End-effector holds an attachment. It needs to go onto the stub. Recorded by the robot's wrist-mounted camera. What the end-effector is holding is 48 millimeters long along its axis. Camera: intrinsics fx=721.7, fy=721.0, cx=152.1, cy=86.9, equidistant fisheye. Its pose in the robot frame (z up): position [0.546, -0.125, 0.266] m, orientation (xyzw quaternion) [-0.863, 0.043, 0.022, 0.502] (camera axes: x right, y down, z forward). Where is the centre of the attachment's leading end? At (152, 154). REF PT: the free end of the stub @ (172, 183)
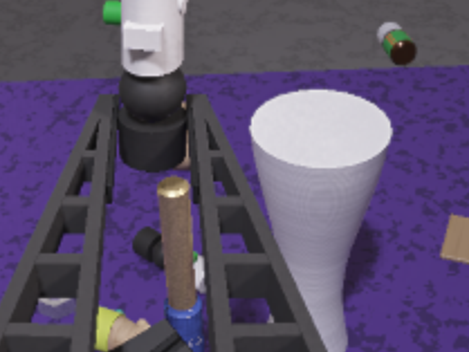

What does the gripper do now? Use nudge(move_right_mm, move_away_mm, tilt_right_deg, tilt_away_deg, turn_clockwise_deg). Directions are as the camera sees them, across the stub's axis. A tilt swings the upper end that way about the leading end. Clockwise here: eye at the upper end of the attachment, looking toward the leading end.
nudge(4.2, -2.7, -5, -2, 0)
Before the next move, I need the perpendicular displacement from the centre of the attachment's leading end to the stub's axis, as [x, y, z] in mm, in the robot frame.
[4.2, -2.7, 0.0]
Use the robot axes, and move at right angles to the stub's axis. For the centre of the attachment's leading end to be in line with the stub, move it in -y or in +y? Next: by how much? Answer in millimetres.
2.7 mm -y
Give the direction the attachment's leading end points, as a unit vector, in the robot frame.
[-0.08, -0.03, -1.00]
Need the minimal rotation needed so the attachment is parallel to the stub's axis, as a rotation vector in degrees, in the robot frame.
[2, -5, 0]
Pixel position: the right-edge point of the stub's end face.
(185, 182)
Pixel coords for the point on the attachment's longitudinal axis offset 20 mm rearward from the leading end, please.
(152, 80)
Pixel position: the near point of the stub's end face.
(173, 191)
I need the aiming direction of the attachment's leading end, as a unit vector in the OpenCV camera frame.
[0.00, 0.88, 0.47]
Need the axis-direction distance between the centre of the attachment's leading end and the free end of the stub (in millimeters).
7.5
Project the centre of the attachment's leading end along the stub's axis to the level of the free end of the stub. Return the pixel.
(155, 178)
